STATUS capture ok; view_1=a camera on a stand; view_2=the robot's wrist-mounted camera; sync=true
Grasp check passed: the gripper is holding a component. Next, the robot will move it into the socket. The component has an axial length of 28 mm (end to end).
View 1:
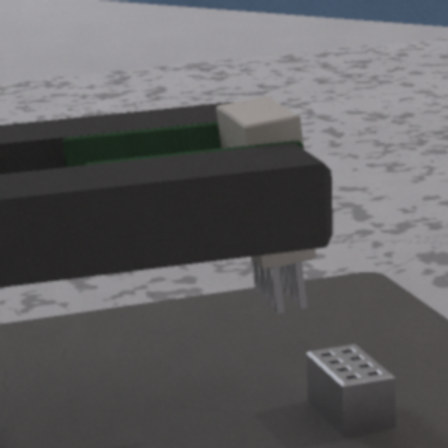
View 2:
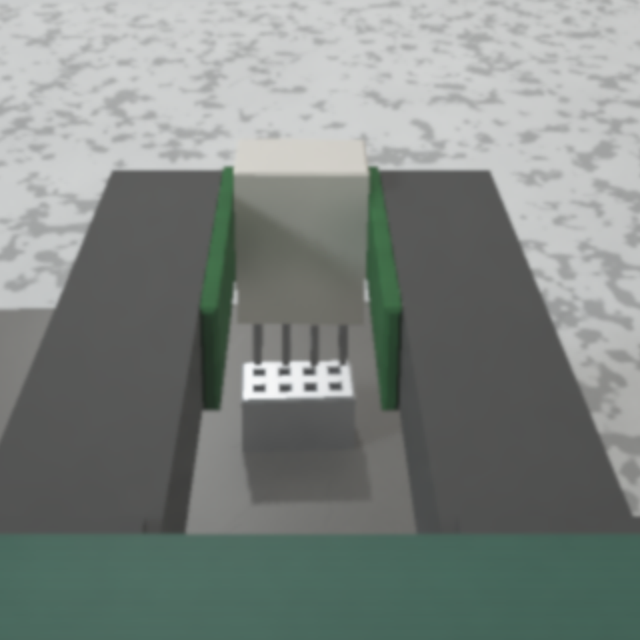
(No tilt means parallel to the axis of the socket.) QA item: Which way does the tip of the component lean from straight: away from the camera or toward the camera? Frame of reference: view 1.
The tip leans 2° away from the camera.
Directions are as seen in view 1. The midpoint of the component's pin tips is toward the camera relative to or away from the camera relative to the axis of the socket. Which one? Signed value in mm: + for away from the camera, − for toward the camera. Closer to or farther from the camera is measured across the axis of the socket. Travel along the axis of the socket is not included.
-3.7
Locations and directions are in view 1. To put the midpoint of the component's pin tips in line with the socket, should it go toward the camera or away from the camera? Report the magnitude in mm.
away, 3.7 mm
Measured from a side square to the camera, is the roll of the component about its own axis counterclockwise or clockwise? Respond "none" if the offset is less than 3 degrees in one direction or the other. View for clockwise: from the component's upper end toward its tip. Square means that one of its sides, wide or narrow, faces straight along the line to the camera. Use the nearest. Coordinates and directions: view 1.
counterclockwise
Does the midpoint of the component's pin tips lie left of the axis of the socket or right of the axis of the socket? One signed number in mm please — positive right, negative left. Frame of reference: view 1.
-10.1
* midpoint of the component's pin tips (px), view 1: [280, 298]
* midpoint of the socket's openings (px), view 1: [349, 362]
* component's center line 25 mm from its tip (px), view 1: [259, 133]
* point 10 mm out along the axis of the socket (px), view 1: [348, 300]
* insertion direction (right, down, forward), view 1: [0.04, 0.93, 0.37]
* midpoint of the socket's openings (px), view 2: [297, 379]
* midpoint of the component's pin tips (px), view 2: [300, 353]
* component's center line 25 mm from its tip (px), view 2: [301, 181]
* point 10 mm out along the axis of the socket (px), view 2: [297, 317]
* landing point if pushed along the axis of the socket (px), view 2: [300, 431]
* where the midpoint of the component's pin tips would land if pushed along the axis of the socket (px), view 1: [283, 373]
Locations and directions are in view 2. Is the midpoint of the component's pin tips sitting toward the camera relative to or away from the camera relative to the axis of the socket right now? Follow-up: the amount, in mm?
toward, 10.7 mm
